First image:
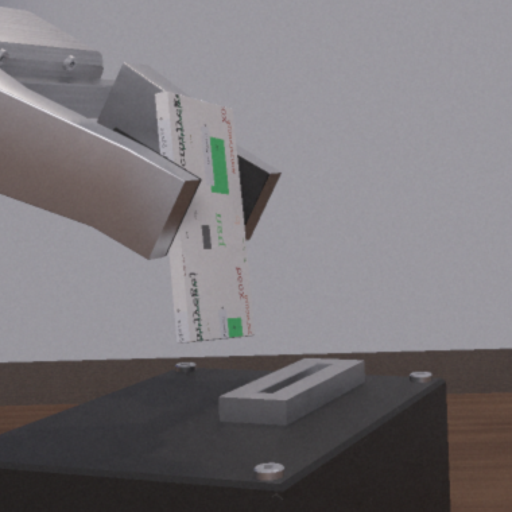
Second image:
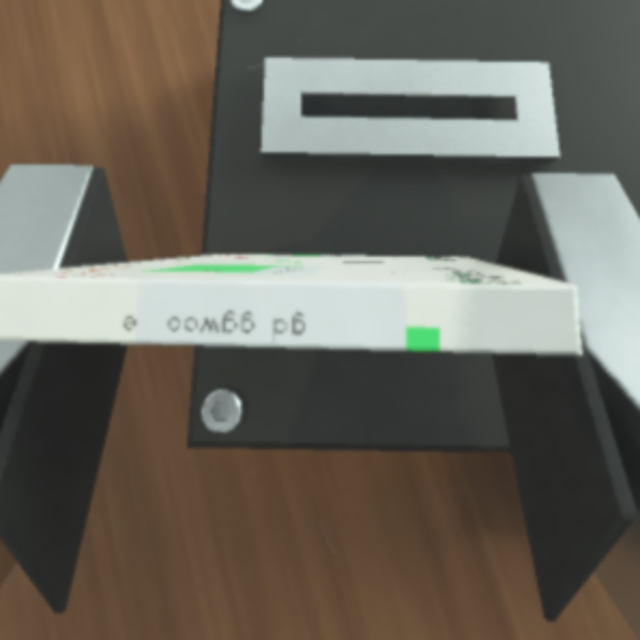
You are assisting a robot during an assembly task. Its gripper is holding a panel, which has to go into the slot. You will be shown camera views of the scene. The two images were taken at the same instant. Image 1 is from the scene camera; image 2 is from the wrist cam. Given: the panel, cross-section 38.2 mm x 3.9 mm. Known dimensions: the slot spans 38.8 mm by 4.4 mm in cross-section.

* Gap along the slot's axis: 6.9 mm
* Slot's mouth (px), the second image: (408,106)
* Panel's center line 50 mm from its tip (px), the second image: (298,292)
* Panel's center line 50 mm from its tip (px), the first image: (201,161)
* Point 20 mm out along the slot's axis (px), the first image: (294,299)

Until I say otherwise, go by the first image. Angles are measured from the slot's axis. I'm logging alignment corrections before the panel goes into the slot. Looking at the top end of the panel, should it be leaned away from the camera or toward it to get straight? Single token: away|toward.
toward

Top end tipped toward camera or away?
away
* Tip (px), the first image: (218,339)
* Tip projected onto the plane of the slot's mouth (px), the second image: (339,273)
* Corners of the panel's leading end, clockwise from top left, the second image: (220,254), (466,257), (467,284), (219,280)

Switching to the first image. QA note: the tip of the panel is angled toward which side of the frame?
Right

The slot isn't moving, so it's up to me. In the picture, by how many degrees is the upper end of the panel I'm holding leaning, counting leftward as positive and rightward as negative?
4.0°
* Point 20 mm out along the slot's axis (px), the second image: (425,65)
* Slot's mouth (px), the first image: (296,377)
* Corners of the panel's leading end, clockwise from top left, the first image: (177,343), (189,342), (255,335), (243,336)
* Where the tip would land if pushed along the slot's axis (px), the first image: (218,364)
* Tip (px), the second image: (341,269)
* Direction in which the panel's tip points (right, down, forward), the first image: [0.12, 0.98, -0.19]

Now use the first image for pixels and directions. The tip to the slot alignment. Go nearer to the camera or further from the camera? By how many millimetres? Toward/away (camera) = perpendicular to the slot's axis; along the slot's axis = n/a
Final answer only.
Nearer, 23.9 mm

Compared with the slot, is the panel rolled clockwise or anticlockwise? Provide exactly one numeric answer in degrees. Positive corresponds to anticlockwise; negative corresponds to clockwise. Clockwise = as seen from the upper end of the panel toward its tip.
0.0

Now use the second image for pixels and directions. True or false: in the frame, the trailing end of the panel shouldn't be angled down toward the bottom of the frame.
True

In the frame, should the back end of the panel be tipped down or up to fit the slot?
up
